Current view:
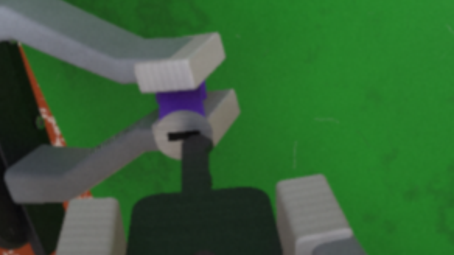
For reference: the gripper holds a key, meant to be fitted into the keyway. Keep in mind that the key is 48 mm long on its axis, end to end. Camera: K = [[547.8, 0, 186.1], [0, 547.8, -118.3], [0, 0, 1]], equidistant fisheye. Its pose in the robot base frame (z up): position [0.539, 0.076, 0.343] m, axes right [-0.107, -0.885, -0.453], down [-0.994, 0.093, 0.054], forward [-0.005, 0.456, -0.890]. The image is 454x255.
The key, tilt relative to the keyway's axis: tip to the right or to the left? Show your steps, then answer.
Tip at x=197, y=138
30 mm back along its center line: x=201, y=218
If it were straight, that would be at x=207, y=217
The difference has a component of 6.1 px to the left
At about 5.7 px/mm, that's 6.1 / 5.7 = 1.1 mm
Its back end leans asin(1.1 / 30) = 2° that way, so its tip points to the right
Answer: right
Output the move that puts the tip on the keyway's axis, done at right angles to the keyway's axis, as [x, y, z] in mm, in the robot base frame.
[1.1, 2.6, 1.5]
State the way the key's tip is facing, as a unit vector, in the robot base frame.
[0.04, 0.46, -0.89]
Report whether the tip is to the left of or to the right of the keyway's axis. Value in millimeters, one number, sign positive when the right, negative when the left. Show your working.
Tip at x=197, y=138, keyway at x=183, y=135
Gap along the axis ≈ 0.2 mm
Pushed straight in, it lands at x=197, y=138
Its miss has a component of 13.2 px to the right
Scale that way ≈ 4.46 px/mm
Offset = 13.2 / 4.46 = 3.0 mm
Answer: 3.0
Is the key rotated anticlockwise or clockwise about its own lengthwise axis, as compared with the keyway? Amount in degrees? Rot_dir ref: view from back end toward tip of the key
0°
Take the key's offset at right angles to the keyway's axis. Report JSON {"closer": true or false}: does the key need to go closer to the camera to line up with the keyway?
{"closer": true}
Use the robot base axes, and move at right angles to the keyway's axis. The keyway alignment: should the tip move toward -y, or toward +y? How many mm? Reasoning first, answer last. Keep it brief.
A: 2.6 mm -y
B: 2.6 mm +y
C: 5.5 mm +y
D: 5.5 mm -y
Move to the right ≈ -3.0 mm, along [-0.02, -0.87, -0.49]
Move away from the viewer ≈ -1.1 mm, along [-1.00, 0.04, -0.03]
y: -3.0 × -0.87 + -1.1 × 0.04 = 2.6 mm
Answer: B
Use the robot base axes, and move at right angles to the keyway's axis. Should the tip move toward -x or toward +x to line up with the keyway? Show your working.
Move to the right ≈ -3.0 mm, along [-0.02, -0.87, -0.49]
Move away from the viewer ≈ -1.1 mm, along [-1.00, 0.04, -0.03]
x: -3.0 × -0.02 + -1.1 × -1.0 = 1.2 mm
Answer: +x
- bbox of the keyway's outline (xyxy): [166, 129, 200, 141]
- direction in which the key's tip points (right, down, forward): [-0.01, -0.05, 1.00]
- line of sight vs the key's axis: 30°
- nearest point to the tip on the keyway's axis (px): x=184, y=136
